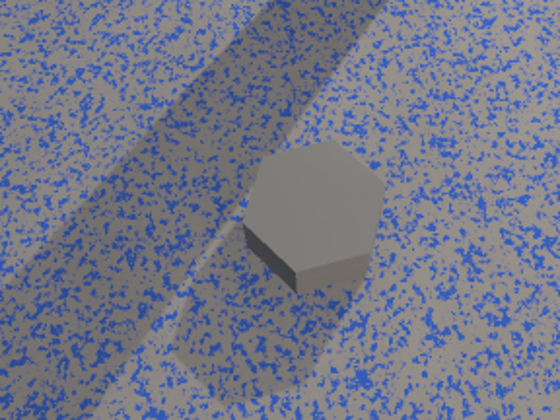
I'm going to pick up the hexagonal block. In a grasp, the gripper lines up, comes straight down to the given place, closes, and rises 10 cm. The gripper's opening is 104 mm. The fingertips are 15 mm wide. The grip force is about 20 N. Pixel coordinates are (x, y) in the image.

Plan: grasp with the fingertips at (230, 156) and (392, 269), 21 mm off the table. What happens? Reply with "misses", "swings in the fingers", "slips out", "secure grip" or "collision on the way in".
secure grip
